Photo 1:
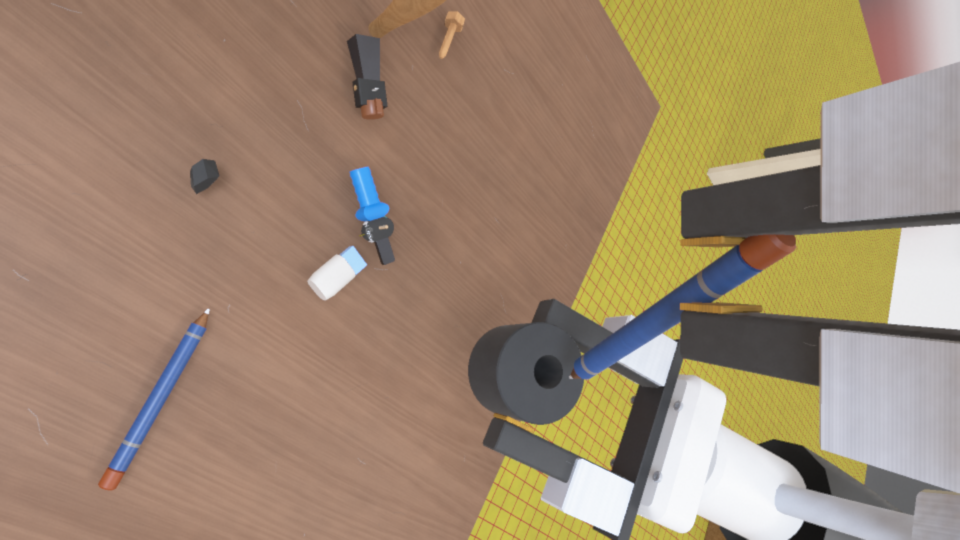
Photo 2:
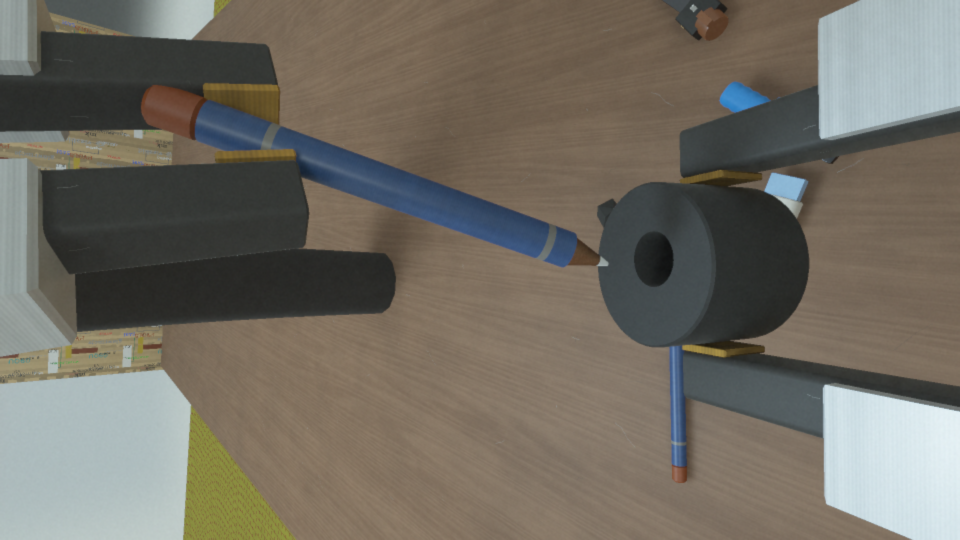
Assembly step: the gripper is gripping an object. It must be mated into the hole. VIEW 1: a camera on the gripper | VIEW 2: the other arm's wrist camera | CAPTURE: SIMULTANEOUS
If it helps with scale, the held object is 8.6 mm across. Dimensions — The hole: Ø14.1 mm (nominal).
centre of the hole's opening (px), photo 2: x=652, y=259
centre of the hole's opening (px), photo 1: x=548, y=371
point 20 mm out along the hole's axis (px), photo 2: x=586, y=260
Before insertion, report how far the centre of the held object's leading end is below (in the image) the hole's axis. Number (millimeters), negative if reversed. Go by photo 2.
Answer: 1.0
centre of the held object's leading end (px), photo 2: x=607, y=264
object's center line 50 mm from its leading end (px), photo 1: x=648, y=325
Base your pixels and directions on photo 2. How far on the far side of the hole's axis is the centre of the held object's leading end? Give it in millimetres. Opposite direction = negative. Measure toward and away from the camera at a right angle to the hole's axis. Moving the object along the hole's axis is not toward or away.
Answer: -1.5
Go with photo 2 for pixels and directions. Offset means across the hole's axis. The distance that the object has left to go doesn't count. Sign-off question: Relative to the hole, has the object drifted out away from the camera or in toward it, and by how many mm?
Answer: In toward the camera, 1.5 mm
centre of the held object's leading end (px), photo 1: x=570, y=377
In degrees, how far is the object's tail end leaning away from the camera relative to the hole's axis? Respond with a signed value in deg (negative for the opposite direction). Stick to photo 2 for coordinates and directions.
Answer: 11
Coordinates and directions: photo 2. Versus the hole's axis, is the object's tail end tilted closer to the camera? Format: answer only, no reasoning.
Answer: no
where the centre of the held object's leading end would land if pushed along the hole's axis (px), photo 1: x=550, y=375
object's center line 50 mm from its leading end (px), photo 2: x=405, y=192
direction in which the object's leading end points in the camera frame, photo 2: [0.93, 0.31, 0.21]
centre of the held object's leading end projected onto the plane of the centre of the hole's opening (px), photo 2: x=657, y=263
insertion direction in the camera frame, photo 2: [0.92, -0.02, 0.40]
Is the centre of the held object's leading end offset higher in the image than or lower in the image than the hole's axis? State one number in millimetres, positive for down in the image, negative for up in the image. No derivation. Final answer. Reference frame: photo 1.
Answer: 1.5
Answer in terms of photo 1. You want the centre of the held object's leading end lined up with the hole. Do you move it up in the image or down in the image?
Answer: up
